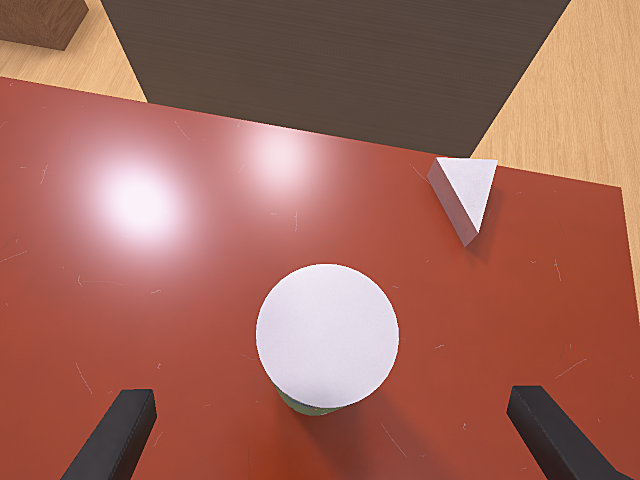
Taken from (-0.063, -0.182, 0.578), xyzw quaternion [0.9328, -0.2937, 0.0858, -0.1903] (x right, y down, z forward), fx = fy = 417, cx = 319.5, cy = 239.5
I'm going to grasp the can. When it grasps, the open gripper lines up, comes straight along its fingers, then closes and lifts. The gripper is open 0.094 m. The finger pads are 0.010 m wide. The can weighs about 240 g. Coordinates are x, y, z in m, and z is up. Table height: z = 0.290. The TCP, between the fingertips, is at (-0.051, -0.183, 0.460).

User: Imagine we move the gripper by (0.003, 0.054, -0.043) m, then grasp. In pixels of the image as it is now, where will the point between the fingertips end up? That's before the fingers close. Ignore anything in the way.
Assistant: (254, 285)

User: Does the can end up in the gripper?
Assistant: No

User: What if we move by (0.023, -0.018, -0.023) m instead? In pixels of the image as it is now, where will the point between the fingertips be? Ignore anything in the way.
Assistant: (420, 409)

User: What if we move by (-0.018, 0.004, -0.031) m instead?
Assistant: (276, 429)

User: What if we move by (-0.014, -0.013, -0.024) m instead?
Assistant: (318, 472)

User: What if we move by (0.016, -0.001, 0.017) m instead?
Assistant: (398, 359)
